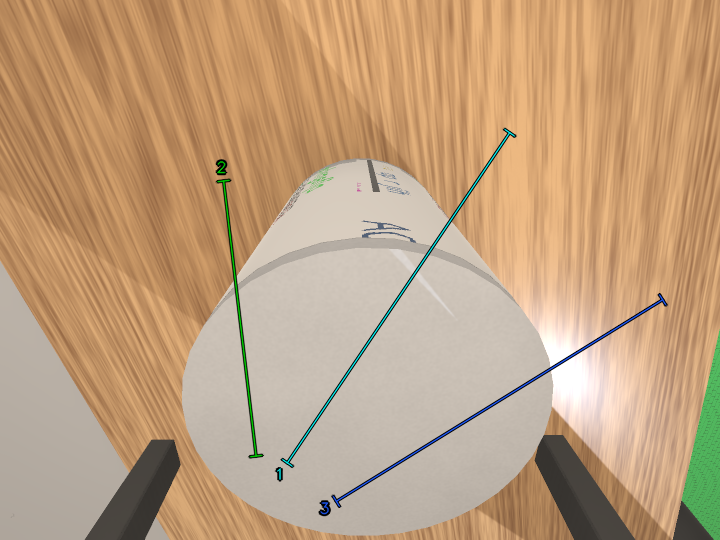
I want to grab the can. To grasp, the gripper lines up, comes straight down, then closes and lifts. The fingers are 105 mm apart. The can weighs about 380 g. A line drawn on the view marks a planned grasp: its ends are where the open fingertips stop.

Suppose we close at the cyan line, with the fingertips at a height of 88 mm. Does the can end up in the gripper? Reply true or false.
true
